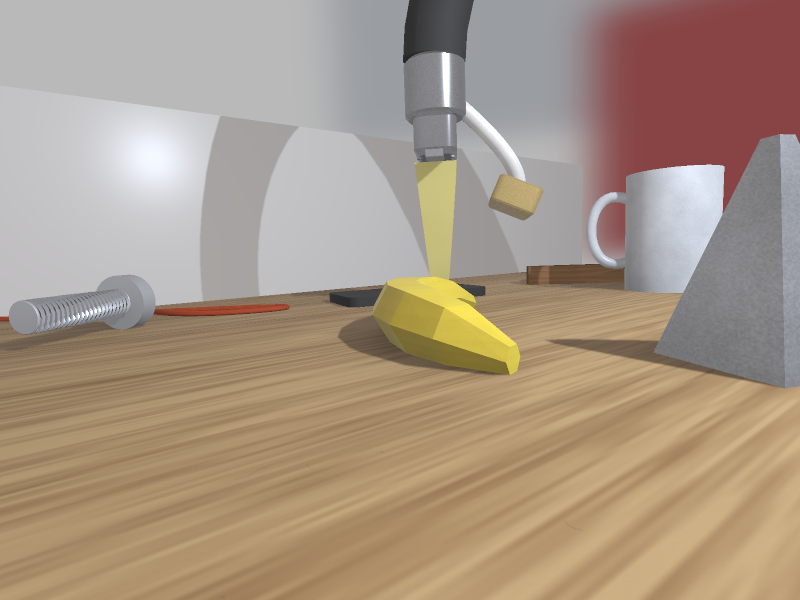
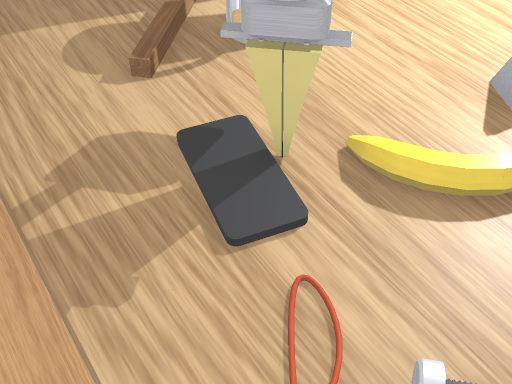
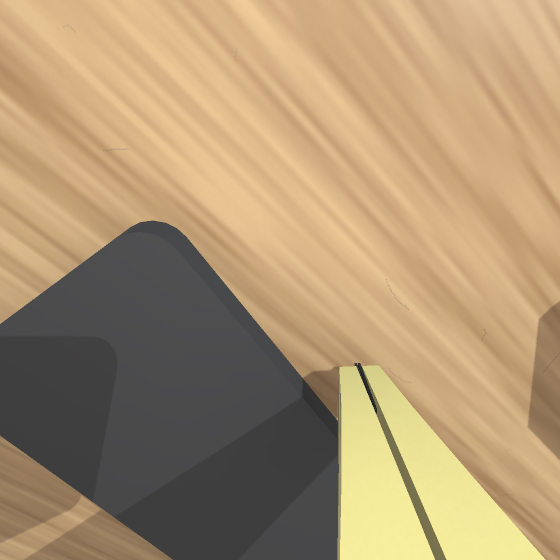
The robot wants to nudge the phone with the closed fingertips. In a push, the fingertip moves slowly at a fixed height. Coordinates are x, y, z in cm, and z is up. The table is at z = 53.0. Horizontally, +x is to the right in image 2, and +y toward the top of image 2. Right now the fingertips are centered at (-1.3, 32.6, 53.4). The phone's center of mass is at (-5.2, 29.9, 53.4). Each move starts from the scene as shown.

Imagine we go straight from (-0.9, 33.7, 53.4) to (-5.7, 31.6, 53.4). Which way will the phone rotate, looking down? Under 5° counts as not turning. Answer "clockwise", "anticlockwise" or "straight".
anticlockwise

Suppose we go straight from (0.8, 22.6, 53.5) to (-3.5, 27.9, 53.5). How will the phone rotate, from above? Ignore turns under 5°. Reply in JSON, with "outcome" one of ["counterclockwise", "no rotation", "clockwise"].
{"outcome": "no rotation"}

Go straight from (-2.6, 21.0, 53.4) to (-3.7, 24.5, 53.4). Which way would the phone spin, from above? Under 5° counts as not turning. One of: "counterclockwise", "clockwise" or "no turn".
no turn

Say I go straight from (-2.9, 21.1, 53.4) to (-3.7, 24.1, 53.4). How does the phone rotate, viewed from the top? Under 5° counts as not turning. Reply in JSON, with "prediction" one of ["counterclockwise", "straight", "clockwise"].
{"prediction": "straight"}

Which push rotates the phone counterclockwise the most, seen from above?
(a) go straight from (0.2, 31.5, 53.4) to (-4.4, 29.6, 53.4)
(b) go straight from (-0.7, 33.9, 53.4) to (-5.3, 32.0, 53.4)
(b)

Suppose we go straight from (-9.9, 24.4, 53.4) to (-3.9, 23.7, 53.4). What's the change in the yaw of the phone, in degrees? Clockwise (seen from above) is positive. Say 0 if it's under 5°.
-20

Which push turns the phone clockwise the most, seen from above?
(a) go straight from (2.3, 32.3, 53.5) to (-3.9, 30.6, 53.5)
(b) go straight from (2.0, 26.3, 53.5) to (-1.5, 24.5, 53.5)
(b)
